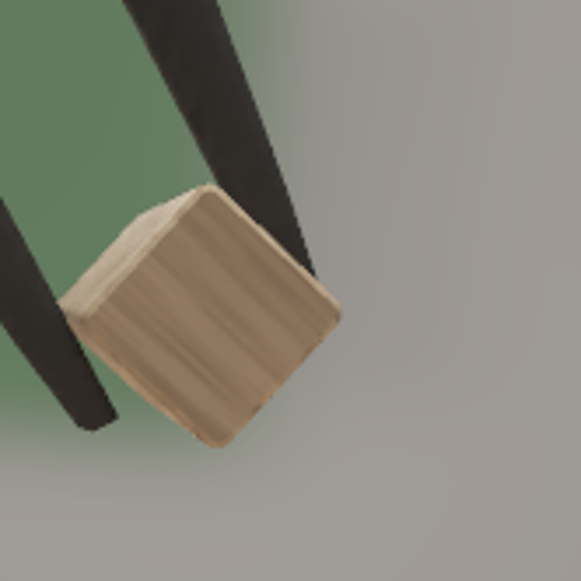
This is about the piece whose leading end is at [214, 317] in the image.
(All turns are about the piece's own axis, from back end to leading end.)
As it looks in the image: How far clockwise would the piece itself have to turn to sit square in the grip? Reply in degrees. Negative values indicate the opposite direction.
19.3
